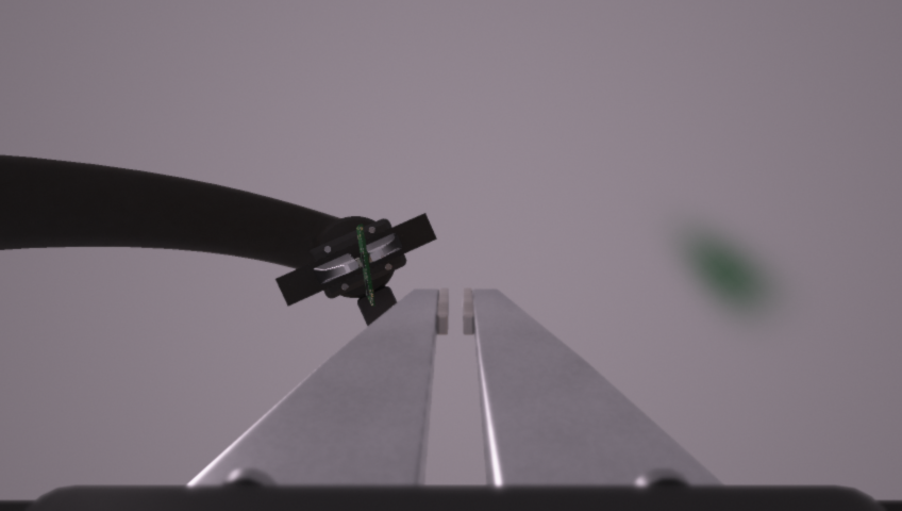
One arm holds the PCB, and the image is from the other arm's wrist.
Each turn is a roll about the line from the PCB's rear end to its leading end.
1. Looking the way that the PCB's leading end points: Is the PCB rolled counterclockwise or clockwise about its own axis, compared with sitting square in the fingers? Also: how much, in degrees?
15.5° counterclockwise
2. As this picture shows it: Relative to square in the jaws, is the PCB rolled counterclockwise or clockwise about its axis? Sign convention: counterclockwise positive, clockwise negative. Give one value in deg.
-15.5
